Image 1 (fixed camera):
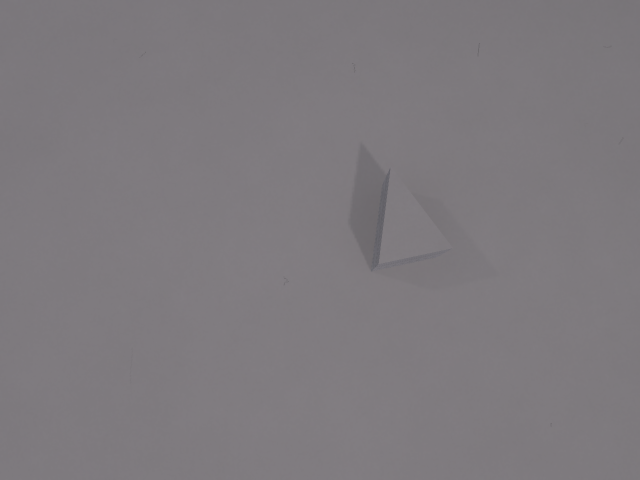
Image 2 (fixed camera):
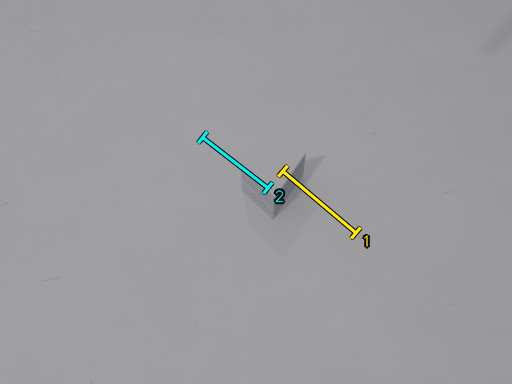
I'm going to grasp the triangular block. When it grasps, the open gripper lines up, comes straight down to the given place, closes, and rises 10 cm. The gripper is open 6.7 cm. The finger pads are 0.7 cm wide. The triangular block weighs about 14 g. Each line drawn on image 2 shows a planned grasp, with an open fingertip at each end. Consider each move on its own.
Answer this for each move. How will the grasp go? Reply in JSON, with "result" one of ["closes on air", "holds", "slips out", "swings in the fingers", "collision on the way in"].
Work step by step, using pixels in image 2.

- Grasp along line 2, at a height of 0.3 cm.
Open fingertips: (202, 137) and (267, 187)
Way in: a finger hits the triangular block at (273, 178).
Answer: {"result": "collision on the way in"}

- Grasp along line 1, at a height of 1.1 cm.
Open fingertips: (282, 171) and (355, 232)
Way in: a finger hits the triangular block at (277, 162).
Answer: {"result": "collision on the way in"}
